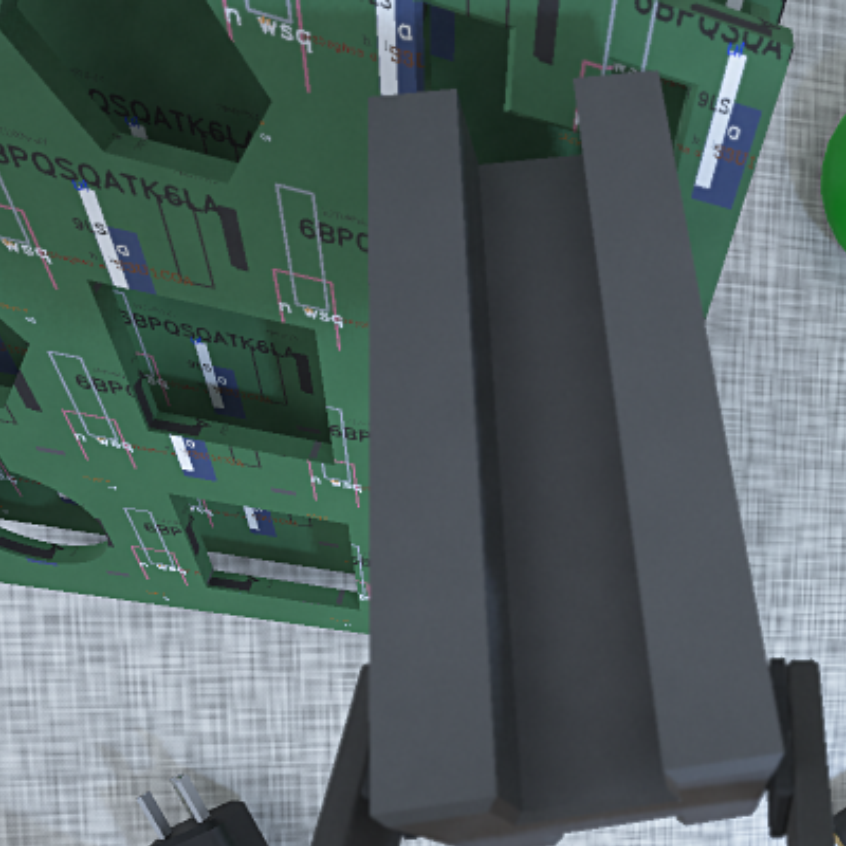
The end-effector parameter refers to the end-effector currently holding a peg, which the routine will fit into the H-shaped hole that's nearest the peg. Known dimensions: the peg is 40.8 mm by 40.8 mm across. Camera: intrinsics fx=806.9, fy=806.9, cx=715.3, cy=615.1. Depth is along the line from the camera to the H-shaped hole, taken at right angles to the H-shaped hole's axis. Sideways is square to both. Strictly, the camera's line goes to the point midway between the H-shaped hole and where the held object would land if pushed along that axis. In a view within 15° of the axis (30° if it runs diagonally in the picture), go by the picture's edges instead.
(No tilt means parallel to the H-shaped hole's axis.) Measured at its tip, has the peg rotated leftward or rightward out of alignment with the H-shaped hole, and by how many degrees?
Leftward, 13°

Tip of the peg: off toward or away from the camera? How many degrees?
Toward, 9°

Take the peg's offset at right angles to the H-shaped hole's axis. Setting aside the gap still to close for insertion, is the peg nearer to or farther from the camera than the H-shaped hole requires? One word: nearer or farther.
nearer

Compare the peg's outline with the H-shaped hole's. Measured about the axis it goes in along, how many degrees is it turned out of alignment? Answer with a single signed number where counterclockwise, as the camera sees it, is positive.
+16 degrees

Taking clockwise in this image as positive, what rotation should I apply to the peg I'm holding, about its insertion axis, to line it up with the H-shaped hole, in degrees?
+16°

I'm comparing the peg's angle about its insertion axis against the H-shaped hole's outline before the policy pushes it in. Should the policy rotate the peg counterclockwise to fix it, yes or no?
No.
